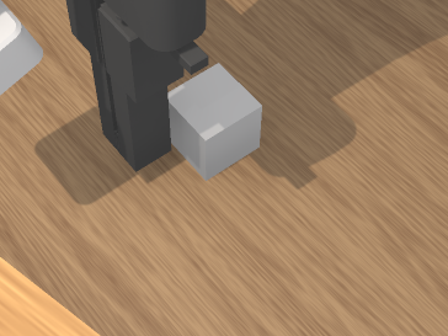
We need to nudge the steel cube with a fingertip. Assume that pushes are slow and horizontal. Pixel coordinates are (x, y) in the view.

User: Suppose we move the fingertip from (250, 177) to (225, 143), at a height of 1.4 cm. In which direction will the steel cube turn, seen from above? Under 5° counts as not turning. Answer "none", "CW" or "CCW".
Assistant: none
